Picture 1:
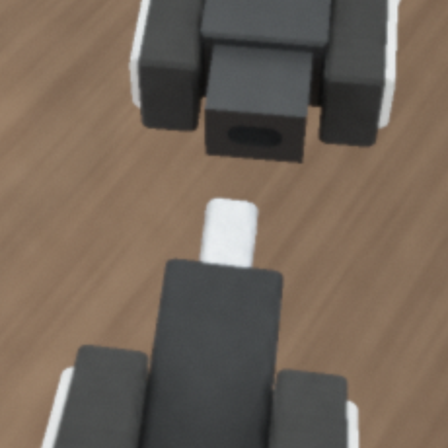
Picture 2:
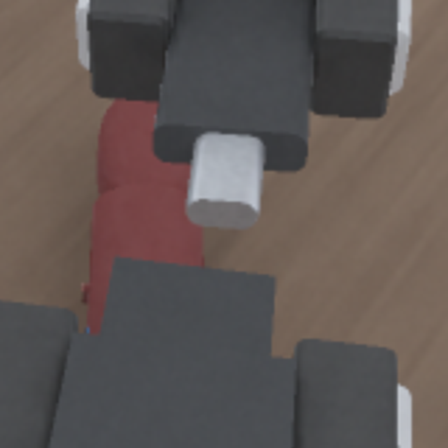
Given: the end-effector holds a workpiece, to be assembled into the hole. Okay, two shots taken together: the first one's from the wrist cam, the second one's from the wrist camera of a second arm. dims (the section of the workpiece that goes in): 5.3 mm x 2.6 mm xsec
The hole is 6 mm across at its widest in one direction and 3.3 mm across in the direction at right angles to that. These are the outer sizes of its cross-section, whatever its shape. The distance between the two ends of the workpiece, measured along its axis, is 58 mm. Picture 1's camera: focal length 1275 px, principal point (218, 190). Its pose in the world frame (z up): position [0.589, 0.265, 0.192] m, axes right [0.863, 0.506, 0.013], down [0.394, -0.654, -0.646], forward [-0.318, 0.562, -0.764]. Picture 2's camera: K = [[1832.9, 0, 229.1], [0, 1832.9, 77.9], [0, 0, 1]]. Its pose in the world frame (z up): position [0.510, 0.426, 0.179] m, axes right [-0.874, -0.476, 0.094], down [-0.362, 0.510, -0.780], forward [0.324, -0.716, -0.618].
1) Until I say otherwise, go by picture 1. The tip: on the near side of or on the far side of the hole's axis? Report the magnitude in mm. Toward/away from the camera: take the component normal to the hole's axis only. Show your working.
Picture 1: tip at (232, 207), hole at (254, 136)
Picture 2: tip at (222, 214), hole at (189, 312)
Let g be the gap along the axis, d the offset away from picture 1's camera, and s the offset to the right in picture 1
s ≈ -1.4 mm
In picture 1 it looks 7.4 mm out along the axis: 0.79 g + 0.62 d = 7.4
In picture 2 it looks 7.2 mm out along the axis: 0.66 g - 0.75 d - 0.05 s = 7.2
Solving: g = 10.0 mm, d = -0.7 mm
=> 0.7 mm to the near side

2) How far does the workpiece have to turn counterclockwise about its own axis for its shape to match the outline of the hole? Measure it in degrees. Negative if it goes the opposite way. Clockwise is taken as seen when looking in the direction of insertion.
3

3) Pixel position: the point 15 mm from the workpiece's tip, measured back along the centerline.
(216, 335)

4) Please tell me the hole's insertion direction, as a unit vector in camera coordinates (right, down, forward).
[0.11, -0.81, 0.58]

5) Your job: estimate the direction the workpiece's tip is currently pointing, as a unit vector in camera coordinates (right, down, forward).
[0.11, -0.81, 0.58]

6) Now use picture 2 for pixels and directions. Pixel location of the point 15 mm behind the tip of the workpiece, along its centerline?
(235, 96)

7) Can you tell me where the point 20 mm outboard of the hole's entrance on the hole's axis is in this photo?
(212, 139)

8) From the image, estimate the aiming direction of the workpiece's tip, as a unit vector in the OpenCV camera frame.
[-0.07, 0.55, -0.83]

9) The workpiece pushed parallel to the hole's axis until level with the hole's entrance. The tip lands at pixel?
(211, 305)

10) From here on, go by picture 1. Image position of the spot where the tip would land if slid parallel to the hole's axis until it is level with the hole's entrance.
(242, 130)
